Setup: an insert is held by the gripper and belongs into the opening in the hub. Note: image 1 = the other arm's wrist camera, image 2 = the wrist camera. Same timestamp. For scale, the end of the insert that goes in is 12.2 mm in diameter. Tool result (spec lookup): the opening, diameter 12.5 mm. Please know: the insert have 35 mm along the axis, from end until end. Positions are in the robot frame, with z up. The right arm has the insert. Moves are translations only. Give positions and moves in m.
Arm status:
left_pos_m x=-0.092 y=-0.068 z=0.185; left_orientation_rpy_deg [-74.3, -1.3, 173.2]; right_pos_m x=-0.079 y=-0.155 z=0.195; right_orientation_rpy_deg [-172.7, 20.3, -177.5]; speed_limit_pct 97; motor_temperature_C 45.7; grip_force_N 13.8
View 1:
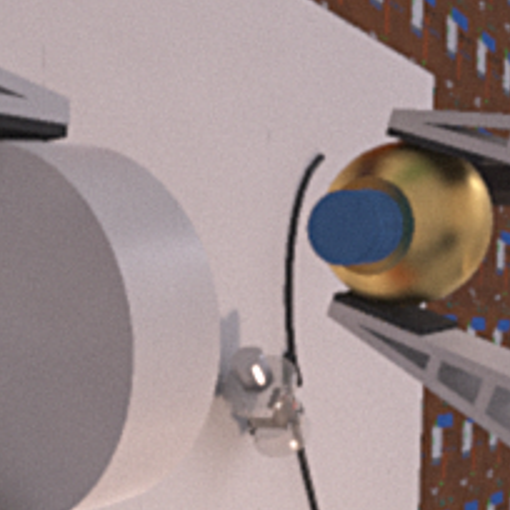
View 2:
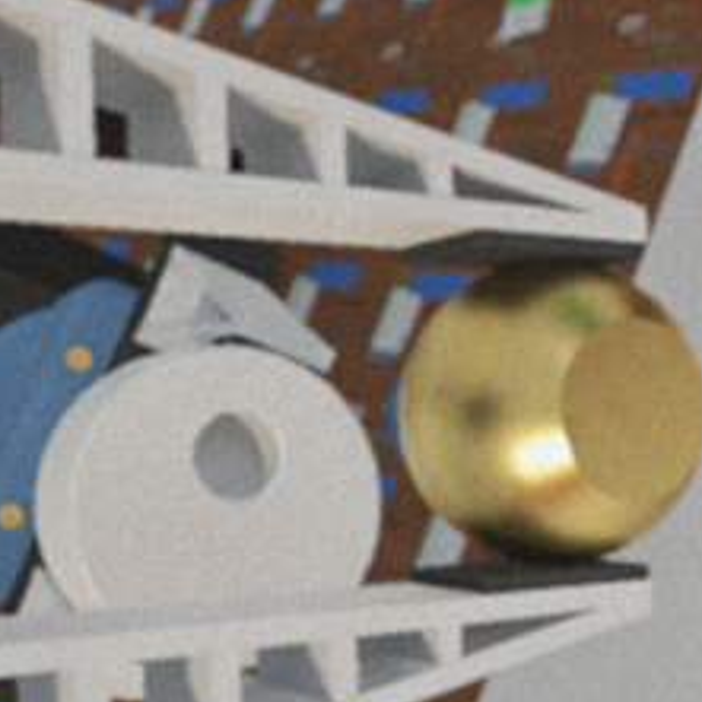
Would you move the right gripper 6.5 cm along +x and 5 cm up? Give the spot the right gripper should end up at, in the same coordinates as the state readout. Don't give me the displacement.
x=-0.014 y=-0.155 z=0.245
